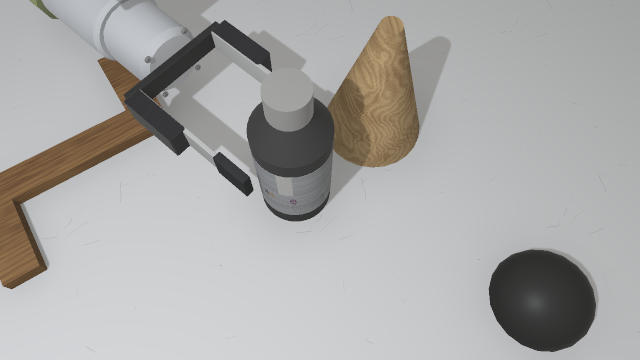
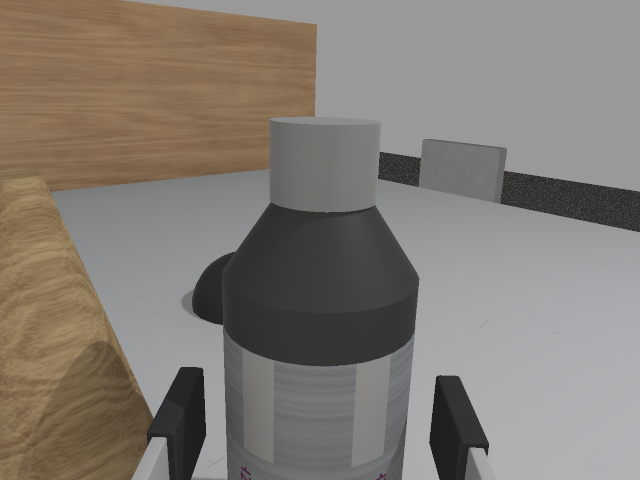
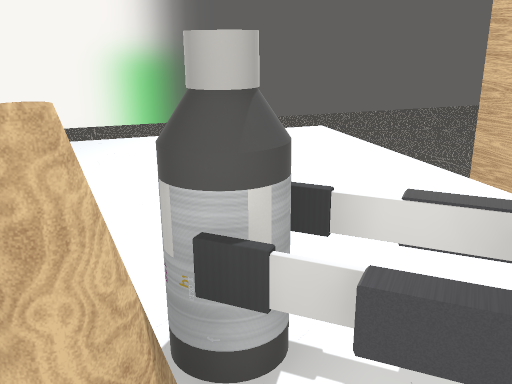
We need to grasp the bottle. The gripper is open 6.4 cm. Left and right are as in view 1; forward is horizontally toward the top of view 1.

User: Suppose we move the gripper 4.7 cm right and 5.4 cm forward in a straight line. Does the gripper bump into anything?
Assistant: Yes.
